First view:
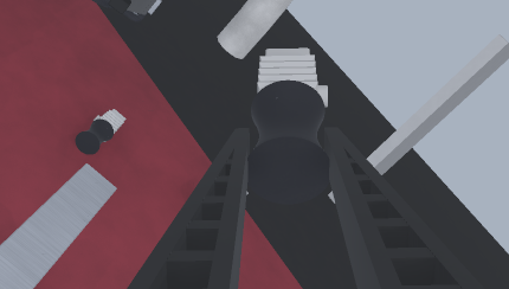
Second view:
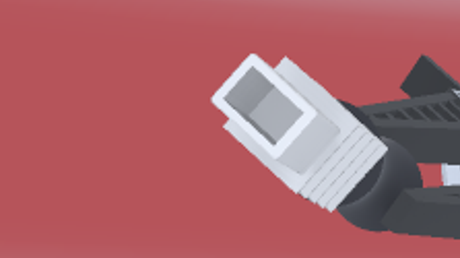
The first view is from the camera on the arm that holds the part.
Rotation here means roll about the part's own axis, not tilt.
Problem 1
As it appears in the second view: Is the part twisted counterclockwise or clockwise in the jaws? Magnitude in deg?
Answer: clockwise, 2 degrees
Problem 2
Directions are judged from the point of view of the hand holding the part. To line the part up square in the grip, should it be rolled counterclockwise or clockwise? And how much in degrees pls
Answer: clockwise, 2 degrees
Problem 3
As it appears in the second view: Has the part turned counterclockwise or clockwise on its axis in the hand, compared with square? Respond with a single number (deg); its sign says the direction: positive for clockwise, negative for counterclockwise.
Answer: 2
